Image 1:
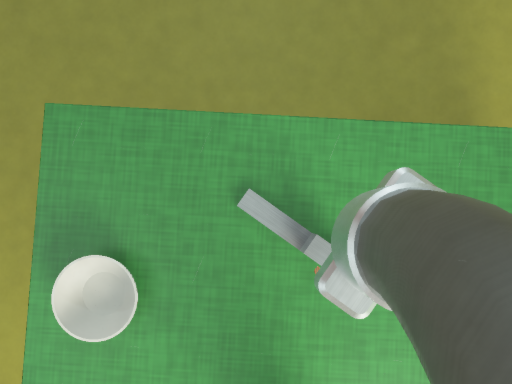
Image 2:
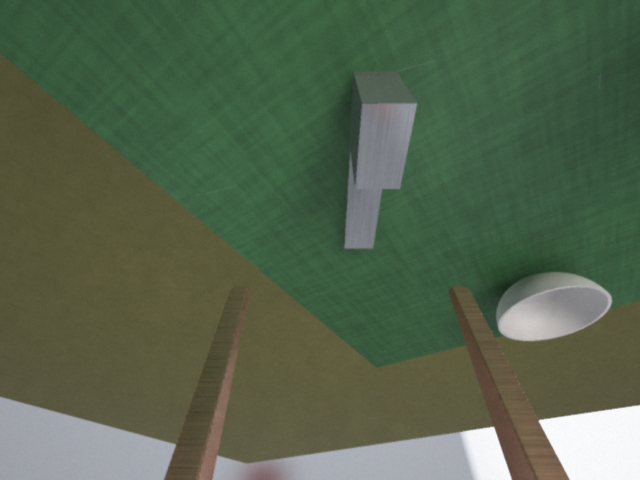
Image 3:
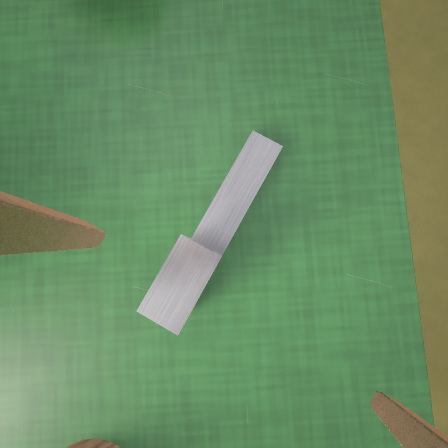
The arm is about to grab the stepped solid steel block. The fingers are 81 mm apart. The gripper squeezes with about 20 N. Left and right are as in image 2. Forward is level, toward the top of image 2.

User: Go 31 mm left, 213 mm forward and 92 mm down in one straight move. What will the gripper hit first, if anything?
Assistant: Nothing
